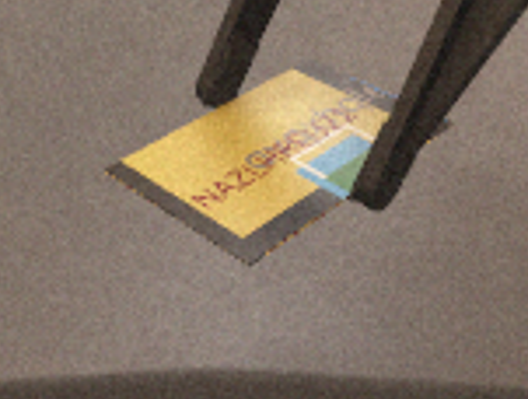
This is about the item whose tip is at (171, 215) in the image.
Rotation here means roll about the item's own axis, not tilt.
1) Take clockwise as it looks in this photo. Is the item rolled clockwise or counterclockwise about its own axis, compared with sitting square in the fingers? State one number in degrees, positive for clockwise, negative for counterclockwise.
-5
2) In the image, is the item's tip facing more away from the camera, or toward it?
toward
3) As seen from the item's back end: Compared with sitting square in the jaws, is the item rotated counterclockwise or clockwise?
clockwise
